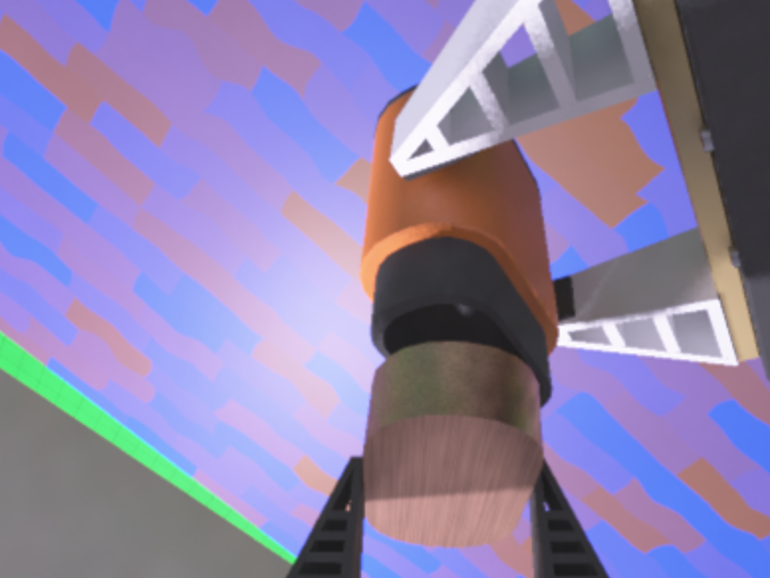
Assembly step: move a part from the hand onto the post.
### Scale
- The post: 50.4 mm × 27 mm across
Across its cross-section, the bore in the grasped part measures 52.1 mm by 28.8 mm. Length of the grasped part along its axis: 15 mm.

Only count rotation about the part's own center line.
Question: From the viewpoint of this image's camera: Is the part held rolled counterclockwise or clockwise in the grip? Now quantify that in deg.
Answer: 5° clockwise
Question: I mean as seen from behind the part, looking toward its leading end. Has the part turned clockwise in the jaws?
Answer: Yes
